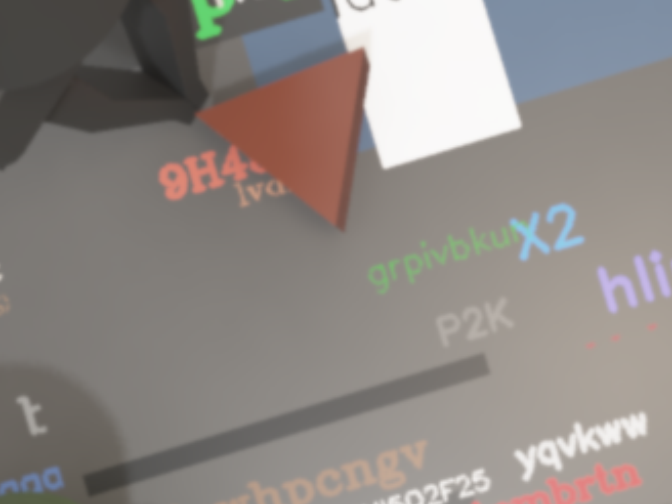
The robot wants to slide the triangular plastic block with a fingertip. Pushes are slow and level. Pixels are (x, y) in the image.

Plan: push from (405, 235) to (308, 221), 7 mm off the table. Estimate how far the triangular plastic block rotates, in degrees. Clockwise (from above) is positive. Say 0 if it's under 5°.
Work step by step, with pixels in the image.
In the image, it goes mostly left.
The center of mass is at (304, 136).
The push's line passes below the center of mass.
Pushing left, below the center of mass, turns it clockwise.
Answer: 31
